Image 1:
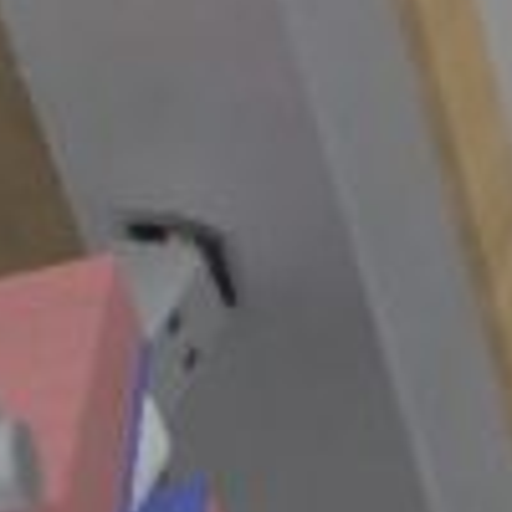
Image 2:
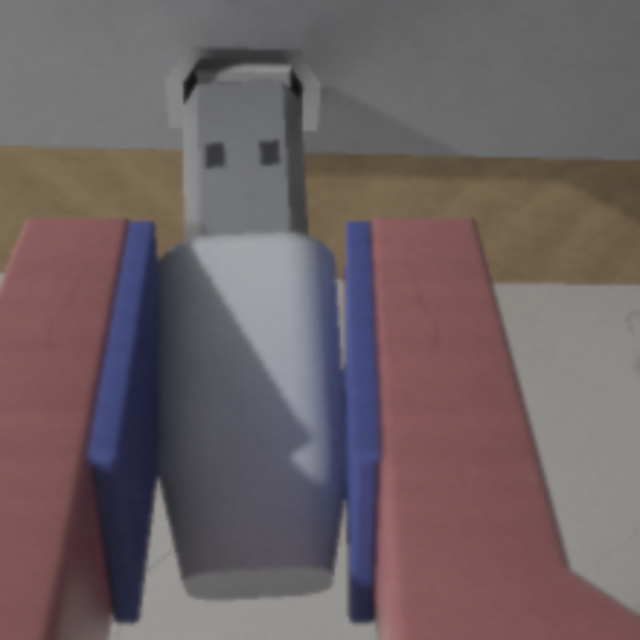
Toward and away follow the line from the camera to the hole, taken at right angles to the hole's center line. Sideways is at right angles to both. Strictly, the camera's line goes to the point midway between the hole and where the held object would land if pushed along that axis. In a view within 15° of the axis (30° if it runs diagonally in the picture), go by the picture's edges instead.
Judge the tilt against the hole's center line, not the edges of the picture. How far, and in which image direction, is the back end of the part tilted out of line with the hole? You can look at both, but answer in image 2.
3.3° to the right

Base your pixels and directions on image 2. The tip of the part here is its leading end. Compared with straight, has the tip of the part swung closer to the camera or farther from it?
closer

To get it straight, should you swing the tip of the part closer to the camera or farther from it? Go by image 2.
farther

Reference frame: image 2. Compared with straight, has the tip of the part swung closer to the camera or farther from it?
closer
